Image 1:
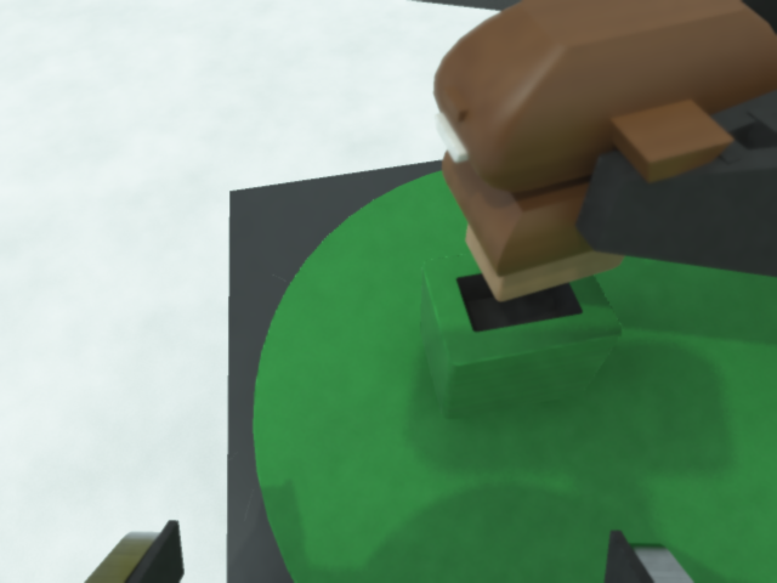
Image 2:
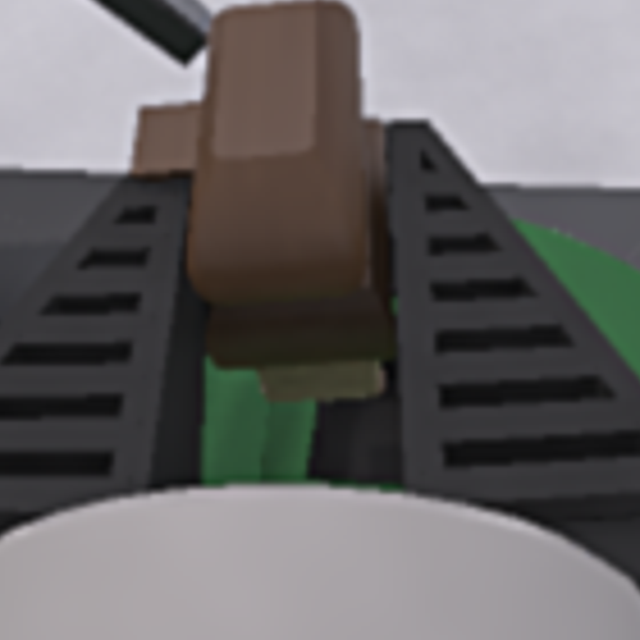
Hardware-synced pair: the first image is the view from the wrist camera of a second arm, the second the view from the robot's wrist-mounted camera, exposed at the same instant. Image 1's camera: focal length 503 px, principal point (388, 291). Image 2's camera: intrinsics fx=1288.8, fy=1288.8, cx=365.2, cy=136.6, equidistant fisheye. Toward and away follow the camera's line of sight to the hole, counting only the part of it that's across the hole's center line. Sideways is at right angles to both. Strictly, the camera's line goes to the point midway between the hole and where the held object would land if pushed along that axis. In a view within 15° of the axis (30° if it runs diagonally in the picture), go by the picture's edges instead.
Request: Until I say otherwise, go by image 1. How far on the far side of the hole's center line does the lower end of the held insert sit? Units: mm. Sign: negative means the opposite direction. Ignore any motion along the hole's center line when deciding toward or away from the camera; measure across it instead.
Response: -4.0

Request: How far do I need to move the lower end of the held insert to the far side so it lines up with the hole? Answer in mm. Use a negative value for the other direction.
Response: 4.0

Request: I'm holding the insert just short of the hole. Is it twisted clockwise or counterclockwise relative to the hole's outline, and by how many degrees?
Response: Counterclockwise, 7 degrees.

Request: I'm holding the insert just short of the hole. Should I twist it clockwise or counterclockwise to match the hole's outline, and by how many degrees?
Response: Clockwise, 7 degrees.

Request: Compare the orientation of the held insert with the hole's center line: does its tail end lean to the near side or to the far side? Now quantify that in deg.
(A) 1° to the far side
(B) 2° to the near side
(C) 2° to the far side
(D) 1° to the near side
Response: B

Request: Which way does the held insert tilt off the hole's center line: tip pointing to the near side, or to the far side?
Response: Far side

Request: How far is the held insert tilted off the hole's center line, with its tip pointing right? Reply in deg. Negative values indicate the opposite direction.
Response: -1

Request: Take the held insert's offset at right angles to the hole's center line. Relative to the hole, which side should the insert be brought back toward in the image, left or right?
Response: Left
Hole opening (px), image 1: (517, 294)
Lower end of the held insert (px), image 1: (539, 255)
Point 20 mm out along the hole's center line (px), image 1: (537, 230)
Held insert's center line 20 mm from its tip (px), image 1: (570, 170)
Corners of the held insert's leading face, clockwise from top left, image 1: (467, 243), (576, 213), (615, 268), (498, 302)
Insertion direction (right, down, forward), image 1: [0.03, 0.59, 0.81]
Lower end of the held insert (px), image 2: (323, 325)
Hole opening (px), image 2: (367, 408)
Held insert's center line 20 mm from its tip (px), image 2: (300, 224)
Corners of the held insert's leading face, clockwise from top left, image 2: (273, 262), (374, 253), (379, 395), (268, 403)
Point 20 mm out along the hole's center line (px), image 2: (355, 323)
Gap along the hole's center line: 18.2 mm
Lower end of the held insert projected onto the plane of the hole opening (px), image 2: (337, 402)
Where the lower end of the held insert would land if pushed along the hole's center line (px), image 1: (521, 311)

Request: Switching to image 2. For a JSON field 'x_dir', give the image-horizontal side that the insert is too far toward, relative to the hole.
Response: left

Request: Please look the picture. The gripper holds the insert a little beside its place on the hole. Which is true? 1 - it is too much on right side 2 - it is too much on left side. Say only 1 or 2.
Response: 2
